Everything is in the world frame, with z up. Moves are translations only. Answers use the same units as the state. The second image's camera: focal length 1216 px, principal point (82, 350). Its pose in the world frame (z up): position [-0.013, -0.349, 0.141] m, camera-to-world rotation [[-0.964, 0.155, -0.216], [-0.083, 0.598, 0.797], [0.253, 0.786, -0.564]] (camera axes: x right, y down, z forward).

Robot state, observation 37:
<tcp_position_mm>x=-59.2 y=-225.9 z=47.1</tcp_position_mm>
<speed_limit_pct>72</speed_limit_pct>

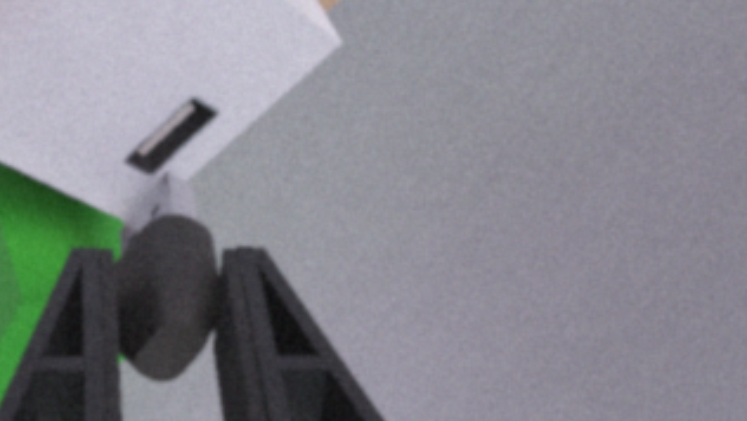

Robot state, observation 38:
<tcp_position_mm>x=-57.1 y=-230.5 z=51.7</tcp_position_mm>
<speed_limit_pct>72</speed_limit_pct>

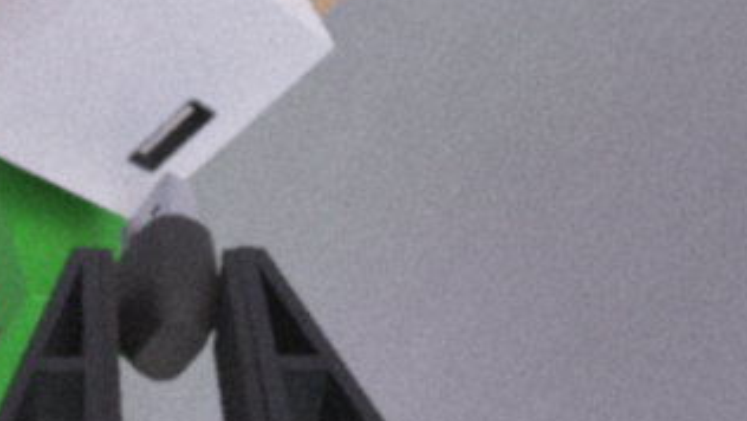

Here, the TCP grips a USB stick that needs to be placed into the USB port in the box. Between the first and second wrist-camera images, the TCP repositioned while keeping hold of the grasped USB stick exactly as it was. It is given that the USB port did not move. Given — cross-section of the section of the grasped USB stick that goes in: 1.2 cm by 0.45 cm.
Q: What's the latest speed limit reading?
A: 72%

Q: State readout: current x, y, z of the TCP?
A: x=-57.1 y=-230.5 z=51.7

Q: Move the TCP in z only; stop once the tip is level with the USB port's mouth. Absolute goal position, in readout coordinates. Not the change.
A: x=-57.1 y=-230.5 z=44.3

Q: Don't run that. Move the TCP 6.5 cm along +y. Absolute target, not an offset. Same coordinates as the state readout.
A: x=-57.1 y=-165.5 z=51.7

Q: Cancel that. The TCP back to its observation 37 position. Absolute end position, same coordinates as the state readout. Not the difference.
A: x=-59.2 y=-225.9 z=47.1
